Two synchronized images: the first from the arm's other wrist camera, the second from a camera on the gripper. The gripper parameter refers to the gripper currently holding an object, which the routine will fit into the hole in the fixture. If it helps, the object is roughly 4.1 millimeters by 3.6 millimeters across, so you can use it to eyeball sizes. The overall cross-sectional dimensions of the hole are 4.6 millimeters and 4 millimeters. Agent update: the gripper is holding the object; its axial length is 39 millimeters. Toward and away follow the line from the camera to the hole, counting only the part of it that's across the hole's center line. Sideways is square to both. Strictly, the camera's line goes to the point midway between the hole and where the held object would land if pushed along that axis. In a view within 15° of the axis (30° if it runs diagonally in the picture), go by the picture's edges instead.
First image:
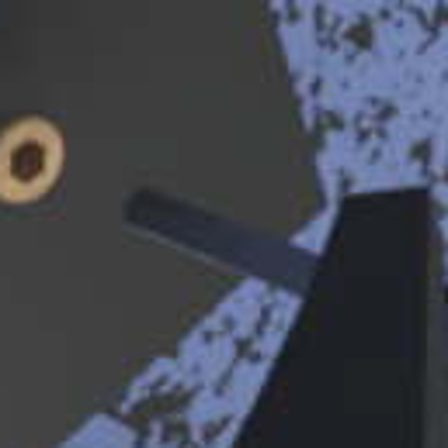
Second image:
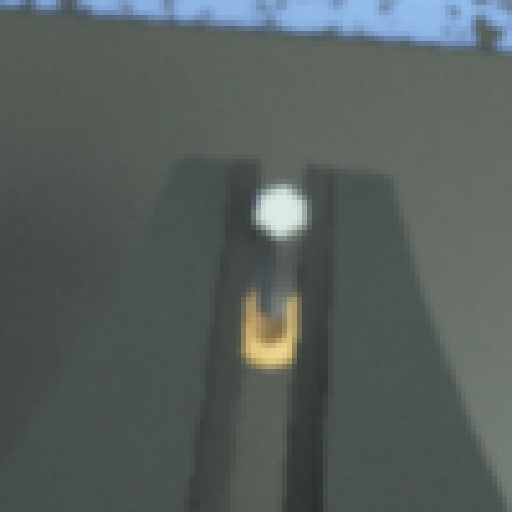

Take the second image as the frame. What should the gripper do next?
It's lined up and straight, so push it straight in.

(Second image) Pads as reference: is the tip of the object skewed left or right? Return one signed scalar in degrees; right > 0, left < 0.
0

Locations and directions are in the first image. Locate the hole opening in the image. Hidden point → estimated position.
[28, 161]

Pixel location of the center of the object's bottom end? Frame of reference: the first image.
[139, 207]

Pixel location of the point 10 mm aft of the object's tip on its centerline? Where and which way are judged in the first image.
[216, 238]

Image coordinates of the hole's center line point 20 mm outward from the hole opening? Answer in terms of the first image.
[167, 216]

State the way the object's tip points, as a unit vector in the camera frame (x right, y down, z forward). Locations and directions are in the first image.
[-0.76, -0.18, 0.63]

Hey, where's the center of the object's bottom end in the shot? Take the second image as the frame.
[271, 302]

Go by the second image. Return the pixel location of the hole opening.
[268, 325]

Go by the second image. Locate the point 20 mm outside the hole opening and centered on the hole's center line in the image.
[271, 293]

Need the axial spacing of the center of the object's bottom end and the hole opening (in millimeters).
16 mm

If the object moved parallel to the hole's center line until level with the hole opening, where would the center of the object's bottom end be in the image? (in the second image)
[269, 327]

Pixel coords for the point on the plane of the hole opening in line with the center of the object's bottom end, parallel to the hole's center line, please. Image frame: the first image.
[28, 163]
